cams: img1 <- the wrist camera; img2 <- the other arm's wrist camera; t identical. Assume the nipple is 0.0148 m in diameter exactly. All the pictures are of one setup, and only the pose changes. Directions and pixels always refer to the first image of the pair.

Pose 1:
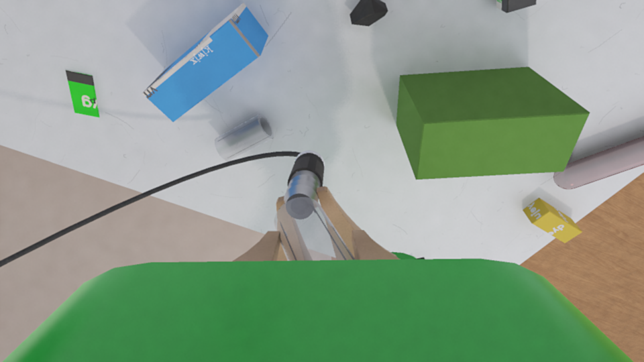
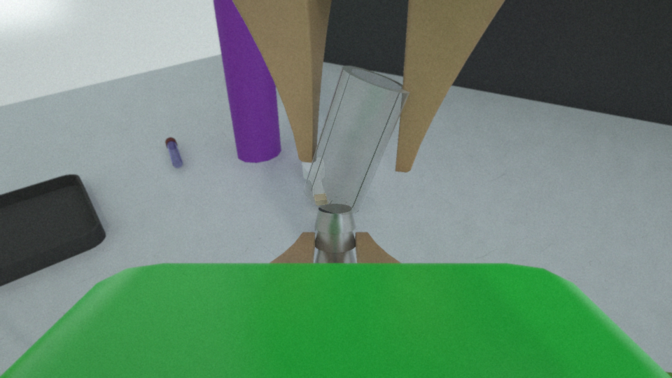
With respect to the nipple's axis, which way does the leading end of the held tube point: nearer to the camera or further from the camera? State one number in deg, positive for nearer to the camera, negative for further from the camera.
4

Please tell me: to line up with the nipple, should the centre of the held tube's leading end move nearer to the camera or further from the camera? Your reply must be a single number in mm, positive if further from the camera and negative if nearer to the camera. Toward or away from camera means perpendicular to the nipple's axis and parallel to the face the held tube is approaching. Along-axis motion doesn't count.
-3.1
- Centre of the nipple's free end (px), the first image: (299, 206)
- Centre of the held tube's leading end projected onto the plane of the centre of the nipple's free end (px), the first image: (300, 213)
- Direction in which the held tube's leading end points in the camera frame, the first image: [-0.33, -0.45, 0.83]

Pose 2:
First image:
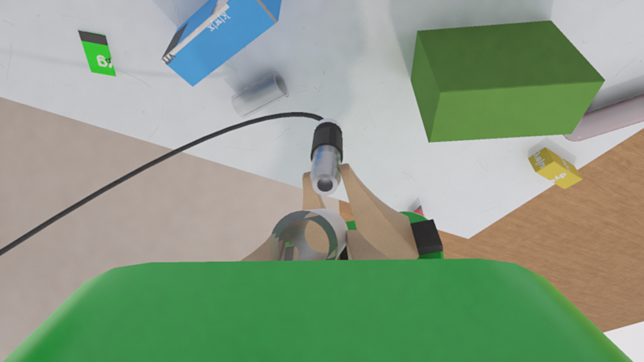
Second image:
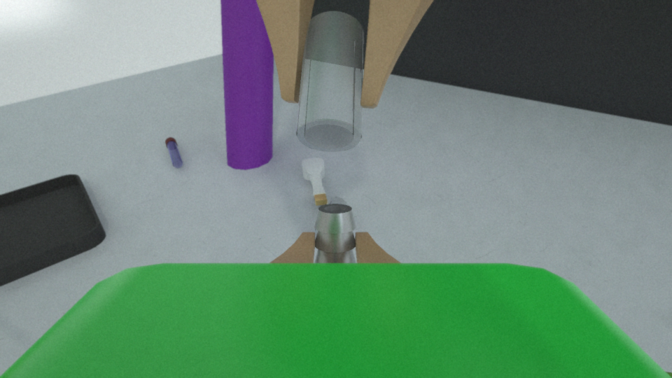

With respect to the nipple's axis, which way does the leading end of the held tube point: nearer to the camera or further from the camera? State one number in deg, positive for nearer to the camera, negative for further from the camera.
-34

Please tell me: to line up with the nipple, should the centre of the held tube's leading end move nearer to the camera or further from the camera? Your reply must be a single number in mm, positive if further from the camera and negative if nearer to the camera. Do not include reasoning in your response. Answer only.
-7.7
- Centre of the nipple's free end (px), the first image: (325, 185)
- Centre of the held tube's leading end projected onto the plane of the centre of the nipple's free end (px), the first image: (325, 199)
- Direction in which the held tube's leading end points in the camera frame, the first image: [0.15, 0.06, 0.99]

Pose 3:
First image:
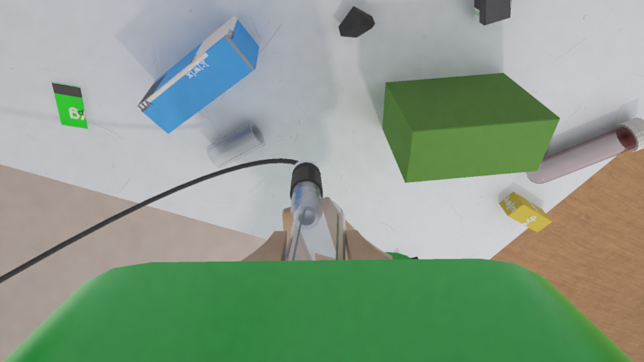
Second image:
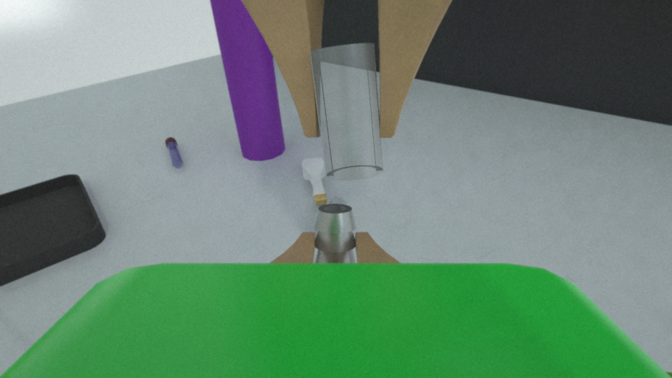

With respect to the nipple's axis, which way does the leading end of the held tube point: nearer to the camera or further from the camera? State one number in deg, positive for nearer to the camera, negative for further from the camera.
4

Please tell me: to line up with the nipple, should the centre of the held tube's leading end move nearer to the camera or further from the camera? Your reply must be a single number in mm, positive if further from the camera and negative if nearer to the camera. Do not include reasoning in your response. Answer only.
5.0
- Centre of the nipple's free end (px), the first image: (306, 218)
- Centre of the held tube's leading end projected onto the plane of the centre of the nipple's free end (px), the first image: (318, 207)
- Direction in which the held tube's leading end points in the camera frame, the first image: [0.06, -0.42, 0.91]

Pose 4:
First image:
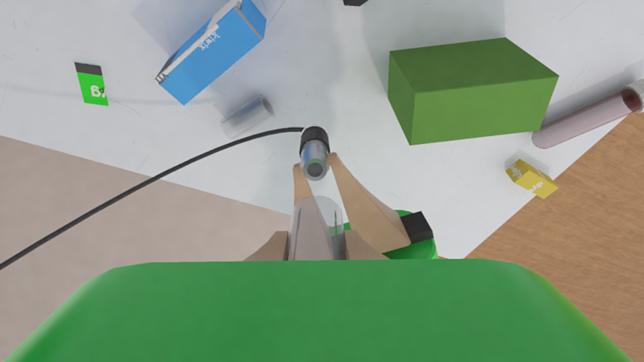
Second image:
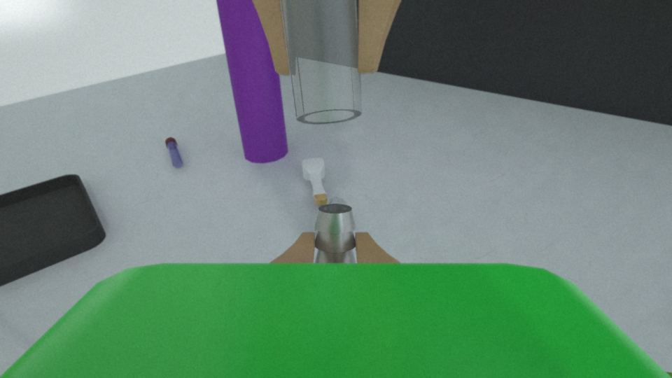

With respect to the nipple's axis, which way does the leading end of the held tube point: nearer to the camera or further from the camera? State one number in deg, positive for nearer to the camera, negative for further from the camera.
11

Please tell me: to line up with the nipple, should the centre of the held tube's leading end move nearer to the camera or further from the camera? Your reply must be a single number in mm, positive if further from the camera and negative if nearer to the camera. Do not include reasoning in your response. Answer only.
-8.2
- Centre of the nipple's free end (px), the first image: (314, 169)
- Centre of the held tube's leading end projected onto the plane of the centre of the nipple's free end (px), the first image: (316, 185)
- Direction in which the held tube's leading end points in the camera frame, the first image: [0.01, -0.54, 0.84]

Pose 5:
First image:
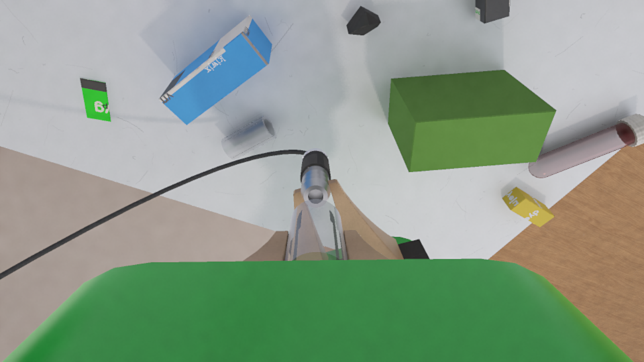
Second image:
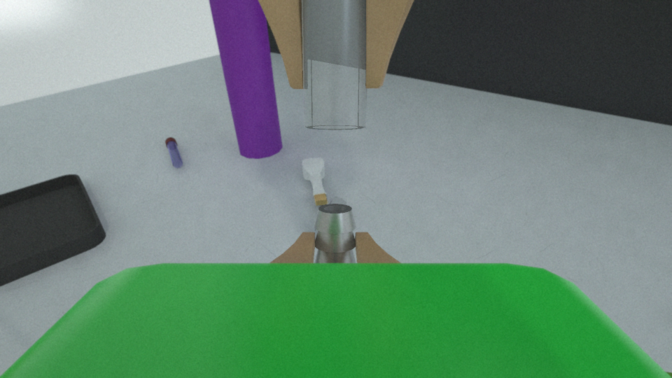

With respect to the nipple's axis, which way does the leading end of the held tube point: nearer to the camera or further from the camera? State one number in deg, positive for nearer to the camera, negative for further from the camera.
0

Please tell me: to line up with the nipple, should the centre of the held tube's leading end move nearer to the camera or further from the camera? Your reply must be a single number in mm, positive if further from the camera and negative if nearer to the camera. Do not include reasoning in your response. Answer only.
0.0
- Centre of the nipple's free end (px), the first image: (315, 196)
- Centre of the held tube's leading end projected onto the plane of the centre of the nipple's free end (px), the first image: (315, 196)
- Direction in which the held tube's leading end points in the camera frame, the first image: [-0.02, -0.33, 0.94]

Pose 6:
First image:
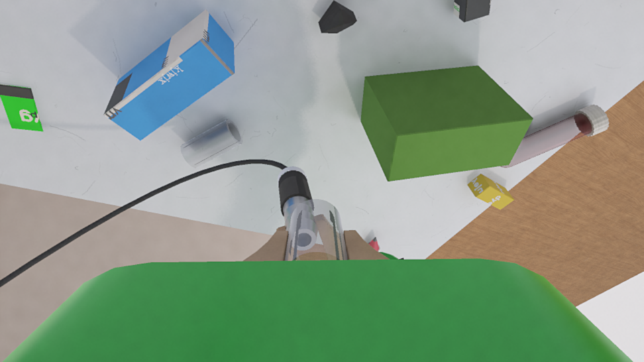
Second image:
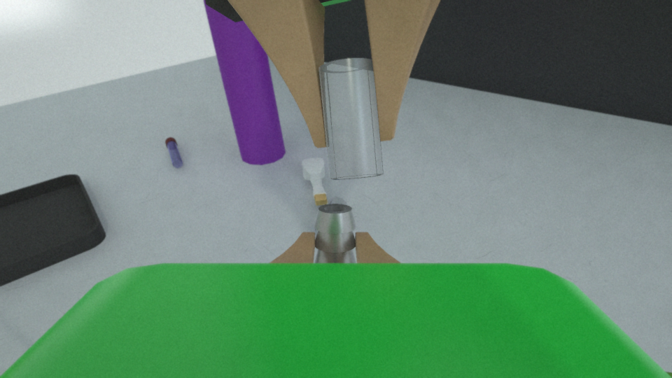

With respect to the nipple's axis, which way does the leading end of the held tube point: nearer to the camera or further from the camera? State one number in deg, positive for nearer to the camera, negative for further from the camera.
-8

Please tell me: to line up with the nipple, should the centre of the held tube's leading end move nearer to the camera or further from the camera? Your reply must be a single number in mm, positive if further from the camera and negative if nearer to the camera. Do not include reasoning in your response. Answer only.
13.4
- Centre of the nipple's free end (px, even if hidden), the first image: (303, 239)
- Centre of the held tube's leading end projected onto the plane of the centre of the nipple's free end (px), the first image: (313, 211)
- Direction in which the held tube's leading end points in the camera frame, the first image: [-0.02, -0.33, 0.94]
